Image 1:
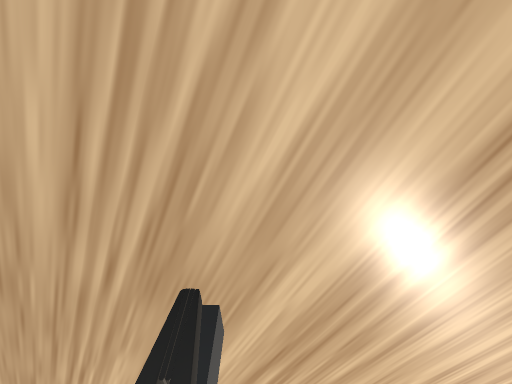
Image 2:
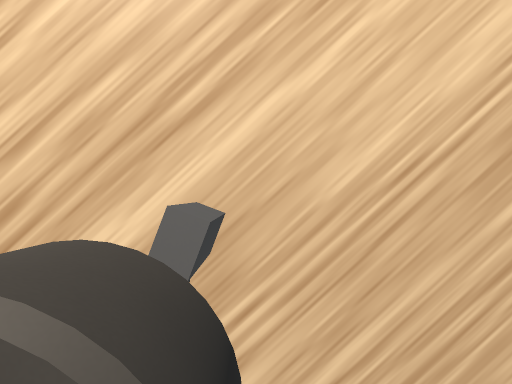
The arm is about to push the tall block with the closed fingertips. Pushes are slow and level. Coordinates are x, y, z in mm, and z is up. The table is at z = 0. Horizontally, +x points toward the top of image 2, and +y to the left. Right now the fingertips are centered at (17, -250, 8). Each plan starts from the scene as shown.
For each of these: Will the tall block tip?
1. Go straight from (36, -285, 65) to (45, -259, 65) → Yes.
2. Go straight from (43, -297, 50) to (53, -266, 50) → Yes.
